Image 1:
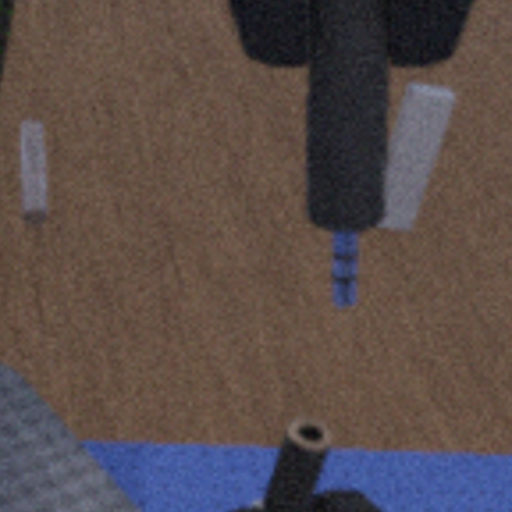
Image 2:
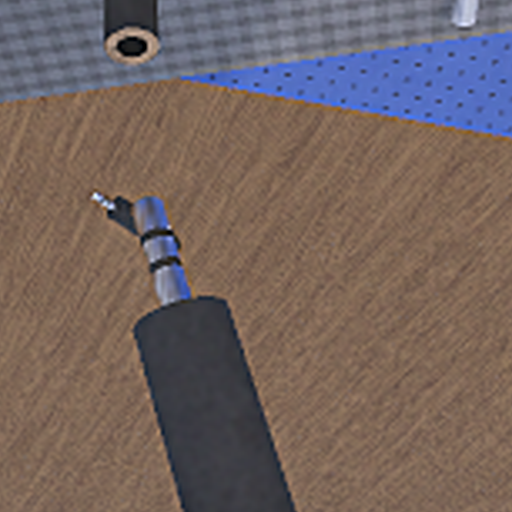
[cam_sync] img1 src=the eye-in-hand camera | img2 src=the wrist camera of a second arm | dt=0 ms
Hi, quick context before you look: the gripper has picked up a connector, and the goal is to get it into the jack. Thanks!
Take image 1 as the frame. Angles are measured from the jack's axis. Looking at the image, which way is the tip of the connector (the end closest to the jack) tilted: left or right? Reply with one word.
right

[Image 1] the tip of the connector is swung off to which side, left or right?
right

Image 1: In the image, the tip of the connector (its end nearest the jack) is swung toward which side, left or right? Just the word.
right

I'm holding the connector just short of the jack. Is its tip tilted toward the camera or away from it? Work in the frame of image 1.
Away from the camera.

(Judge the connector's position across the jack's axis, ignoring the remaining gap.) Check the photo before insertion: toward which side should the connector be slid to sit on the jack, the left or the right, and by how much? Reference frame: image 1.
The right, 1.4 mm

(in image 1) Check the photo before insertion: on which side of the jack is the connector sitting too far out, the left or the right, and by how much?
The left, 1.4 mm
